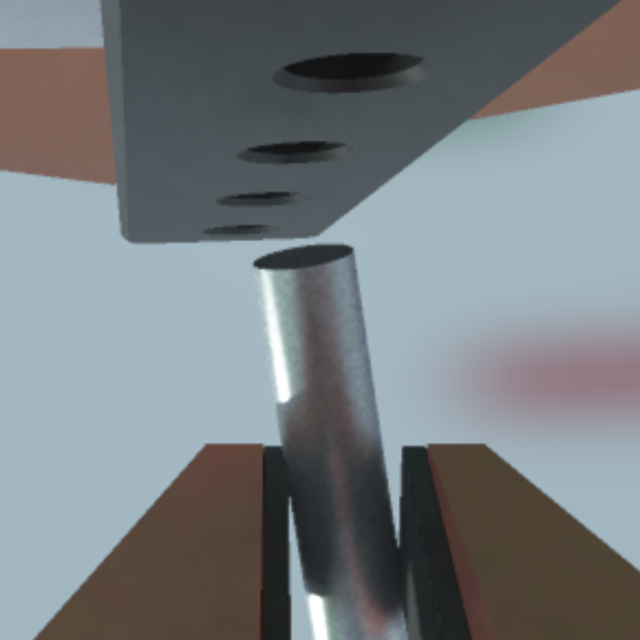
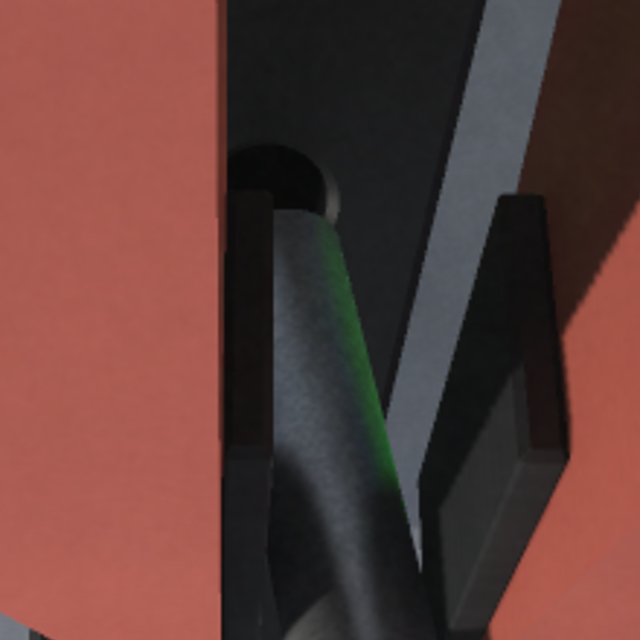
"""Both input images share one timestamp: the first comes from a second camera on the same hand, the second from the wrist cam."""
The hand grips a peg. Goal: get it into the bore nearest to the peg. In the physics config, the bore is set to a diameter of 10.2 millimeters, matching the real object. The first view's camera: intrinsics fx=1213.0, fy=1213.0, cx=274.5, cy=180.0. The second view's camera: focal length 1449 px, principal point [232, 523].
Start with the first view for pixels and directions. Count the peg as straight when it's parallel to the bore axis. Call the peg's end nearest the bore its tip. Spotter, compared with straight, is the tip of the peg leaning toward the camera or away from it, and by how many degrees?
Toward the camera, 17.6°
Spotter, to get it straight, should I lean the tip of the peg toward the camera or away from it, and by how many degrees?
Away from the camera, 17.6°
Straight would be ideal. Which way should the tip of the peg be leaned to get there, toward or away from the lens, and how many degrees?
Away from the lens, 17.6°
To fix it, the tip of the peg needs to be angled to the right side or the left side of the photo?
It needs to be angled to the right side.
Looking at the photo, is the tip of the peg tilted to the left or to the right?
To the left.
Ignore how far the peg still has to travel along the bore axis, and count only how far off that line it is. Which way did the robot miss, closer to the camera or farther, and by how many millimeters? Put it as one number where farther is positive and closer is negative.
-1.4 mm
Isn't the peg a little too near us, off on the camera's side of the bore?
Yes
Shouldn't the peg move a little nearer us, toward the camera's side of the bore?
No
